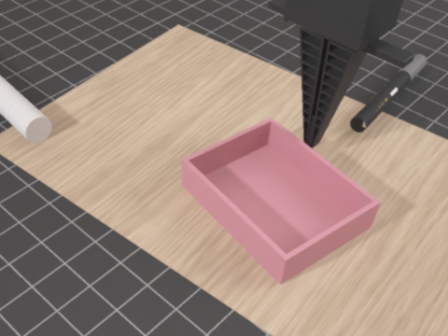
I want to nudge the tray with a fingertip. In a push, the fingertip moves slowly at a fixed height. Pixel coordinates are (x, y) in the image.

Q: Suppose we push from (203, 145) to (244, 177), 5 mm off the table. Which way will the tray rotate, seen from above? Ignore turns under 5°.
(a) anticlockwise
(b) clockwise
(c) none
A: c
